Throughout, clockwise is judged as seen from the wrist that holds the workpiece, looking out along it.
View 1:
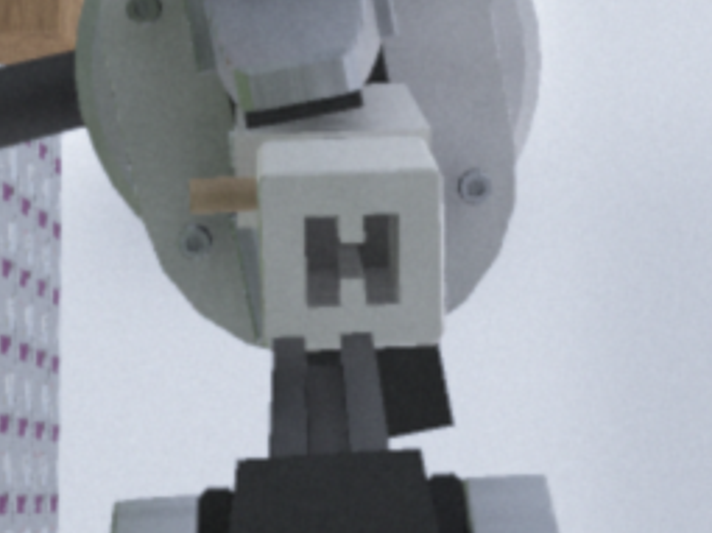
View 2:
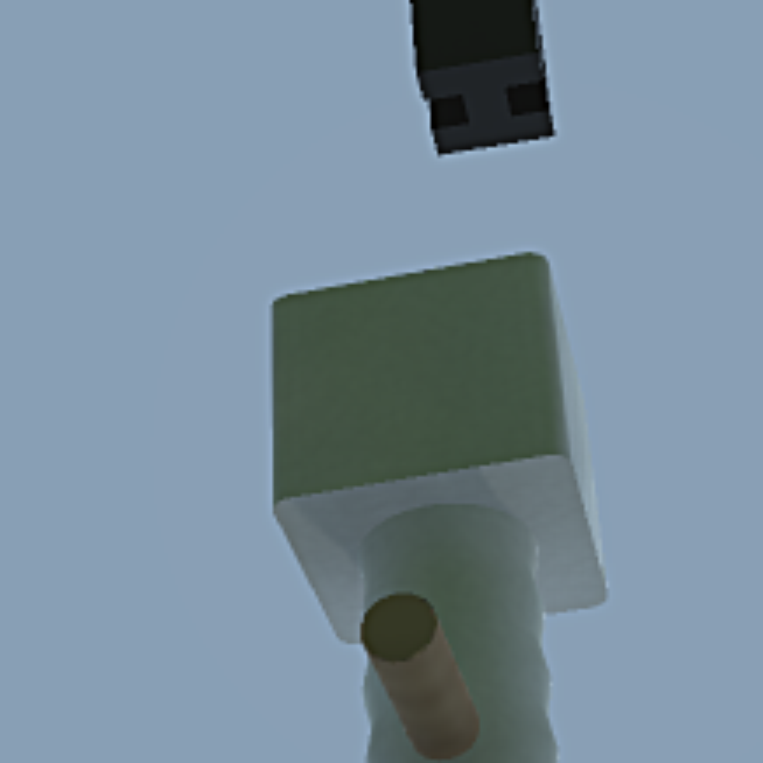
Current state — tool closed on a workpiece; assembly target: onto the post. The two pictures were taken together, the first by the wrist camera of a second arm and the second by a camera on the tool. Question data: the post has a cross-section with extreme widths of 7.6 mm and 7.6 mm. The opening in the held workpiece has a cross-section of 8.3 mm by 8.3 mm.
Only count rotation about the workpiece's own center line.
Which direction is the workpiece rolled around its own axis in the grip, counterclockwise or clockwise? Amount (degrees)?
Counterclockwise, 10°
